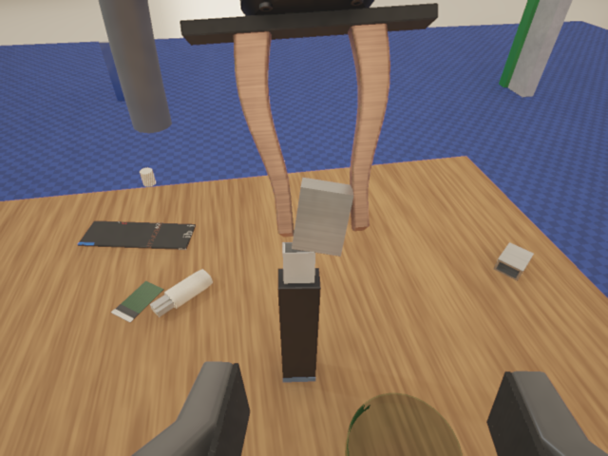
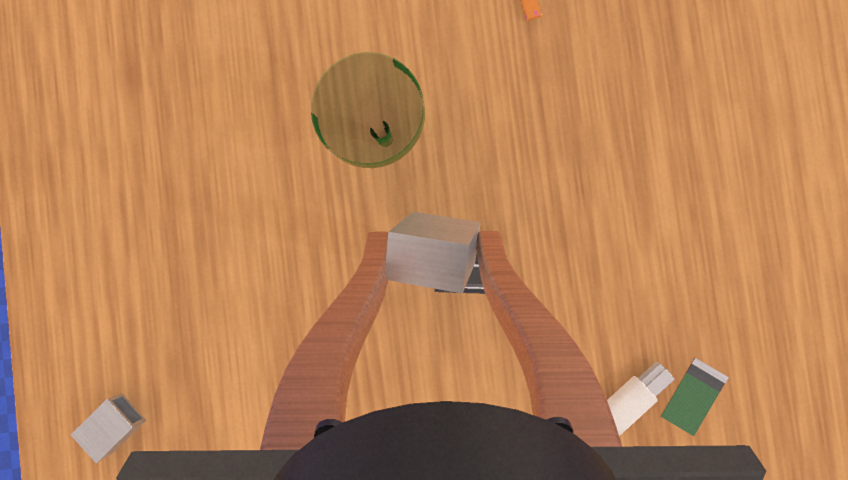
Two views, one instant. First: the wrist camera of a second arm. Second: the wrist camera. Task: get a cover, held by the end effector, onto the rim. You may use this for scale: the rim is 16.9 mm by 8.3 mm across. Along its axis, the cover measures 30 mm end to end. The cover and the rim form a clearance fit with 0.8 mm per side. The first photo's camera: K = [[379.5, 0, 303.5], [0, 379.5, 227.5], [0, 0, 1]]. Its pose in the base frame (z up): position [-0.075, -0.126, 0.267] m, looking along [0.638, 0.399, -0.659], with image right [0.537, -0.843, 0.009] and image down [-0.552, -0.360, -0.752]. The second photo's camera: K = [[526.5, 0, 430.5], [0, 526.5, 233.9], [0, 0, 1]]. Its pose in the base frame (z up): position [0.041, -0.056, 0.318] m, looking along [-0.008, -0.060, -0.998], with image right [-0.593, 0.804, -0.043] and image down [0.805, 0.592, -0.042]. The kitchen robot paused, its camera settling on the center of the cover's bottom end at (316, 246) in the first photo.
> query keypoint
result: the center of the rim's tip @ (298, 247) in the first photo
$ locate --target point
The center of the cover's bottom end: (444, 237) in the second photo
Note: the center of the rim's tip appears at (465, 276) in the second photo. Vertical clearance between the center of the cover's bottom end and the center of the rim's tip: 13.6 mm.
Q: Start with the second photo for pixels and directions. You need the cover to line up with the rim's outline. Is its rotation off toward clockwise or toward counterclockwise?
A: It's off toward clockwise.
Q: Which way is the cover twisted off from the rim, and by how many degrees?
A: Clockwise, 7°
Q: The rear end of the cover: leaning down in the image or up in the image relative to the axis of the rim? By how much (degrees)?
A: Down, 16°
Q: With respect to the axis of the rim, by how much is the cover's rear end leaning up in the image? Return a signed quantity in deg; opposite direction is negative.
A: -16
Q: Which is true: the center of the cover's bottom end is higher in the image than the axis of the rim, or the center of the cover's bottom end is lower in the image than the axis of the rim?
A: Higher
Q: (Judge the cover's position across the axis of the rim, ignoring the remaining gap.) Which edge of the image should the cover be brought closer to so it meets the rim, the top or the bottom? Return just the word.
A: bottom
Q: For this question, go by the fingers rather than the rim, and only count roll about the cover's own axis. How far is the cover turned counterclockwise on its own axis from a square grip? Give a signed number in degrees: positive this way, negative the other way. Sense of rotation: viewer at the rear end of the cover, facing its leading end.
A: -7
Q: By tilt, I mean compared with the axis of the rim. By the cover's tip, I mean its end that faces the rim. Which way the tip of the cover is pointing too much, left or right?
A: It points too much to the right.
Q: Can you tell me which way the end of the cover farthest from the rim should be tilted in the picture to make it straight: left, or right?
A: Right
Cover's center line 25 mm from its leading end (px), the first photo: (325, 196)
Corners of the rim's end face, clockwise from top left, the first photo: (282, 242), (314, 241), (315, 252), (282, 253)
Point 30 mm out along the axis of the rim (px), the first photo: (298, 201)
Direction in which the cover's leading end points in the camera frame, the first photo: [-0.14, 0.90, 0.41]
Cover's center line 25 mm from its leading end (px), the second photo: (429, 257)
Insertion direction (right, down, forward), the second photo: [0.04, 0.04, 1.00]
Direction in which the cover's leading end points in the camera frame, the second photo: [0.20, -0.23, 0.95]
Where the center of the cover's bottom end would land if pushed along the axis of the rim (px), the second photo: (444, 238)
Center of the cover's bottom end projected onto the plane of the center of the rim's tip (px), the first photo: (315, 265)
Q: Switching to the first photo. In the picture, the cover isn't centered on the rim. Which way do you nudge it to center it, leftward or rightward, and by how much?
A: Leftward, 8.6 mm
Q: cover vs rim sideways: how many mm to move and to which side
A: 8.6 mm, left
